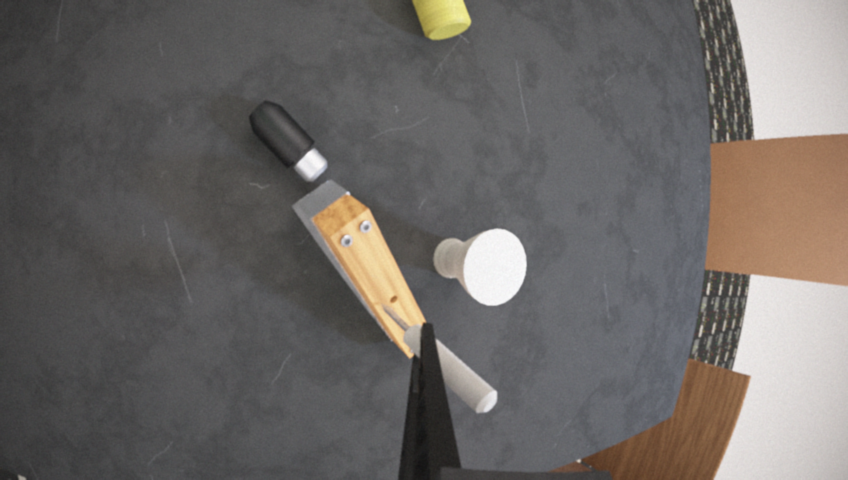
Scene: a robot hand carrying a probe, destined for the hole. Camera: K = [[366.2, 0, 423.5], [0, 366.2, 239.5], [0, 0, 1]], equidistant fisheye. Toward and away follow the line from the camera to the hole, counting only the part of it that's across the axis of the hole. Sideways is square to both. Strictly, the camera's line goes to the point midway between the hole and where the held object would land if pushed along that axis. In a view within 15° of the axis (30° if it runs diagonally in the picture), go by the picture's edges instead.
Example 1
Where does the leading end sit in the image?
[381, 303]

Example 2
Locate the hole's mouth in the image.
[393, 299]

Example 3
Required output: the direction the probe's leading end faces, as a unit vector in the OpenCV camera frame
[-0.61, -0.41, 0.67]

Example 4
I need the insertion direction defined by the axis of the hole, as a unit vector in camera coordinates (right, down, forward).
[-0.61, -0.42, 0.67]

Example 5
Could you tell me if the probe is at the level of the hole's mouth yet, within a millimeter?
Yes

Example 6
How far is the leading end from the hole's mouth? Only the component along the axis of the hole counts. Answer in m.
0.001 m

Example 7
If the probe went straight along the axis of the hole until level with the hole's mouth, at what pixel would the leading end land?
[380, 302]

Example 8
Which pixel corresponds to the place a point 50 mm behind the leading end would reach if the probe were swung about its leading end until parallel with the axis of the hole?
[452, 372]

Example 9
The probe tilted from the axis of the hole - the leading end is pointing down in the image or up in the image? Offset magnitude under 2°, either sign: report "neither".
neither

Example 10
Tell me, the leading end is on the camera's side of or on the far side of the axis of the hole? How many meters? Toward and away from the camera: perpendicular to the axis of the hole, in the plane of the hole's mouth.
Camera's side, 0.005 m

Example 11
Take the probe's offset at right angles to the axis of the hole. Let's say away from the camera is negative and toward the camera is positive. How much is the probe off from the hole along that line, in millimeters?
+5 mm

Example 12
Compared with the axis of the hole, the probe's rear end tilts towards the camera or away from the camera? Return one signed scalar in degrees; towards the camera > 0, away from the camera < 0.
0
